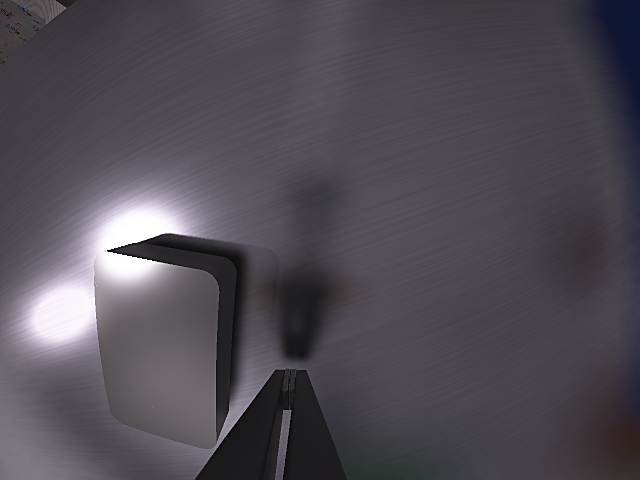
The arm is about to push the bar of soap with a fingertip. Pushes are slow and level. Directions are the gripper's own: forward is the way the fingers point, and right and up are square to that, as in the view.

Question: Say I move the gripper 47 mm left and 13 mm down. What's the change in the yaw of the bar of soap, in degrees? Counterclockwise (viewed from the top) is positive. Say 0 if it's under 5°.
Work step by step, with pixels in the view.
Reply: The push goes from (291, 378) to (184, 395).
In the view, it goes mostly left.
The center of mass is at (164, 349).
The push's line passes below the center of mass.
Pushing left, below the center of mass, turns it clockwise.
Answer: -29
